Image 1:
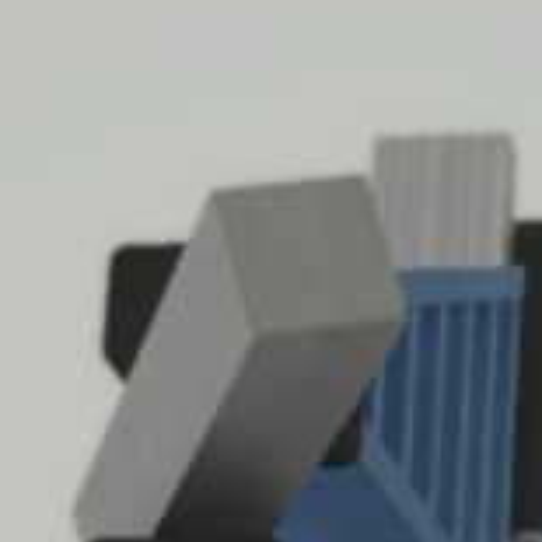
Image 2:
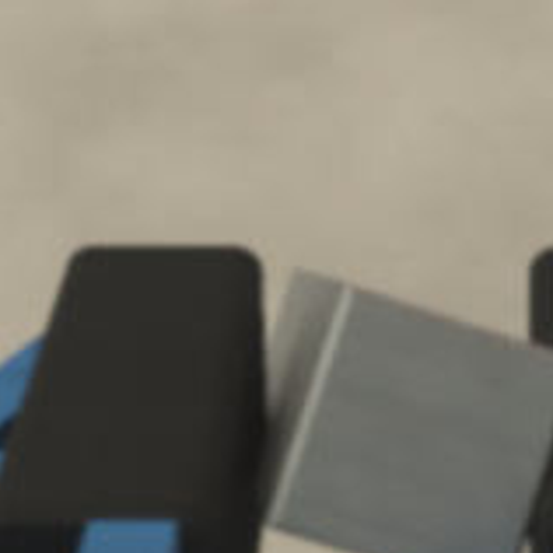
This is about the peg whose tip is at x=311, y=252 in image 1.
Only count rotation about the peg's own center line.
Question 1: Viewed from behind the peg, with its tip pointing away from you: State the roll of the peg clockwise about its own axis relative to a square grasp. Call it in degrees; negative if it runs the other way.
18

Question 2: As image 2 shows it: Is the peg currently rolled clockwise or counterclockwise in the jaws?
clockwise

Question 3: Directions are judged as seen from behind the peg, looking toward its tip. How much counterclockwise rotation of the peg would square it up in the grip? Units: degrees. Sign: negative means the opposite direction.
18

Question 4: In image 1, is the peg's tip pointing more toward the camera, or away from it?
toward

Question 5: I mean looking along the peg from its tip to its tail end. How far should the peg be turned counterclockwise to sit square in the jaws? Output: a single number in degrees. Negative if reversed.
-18
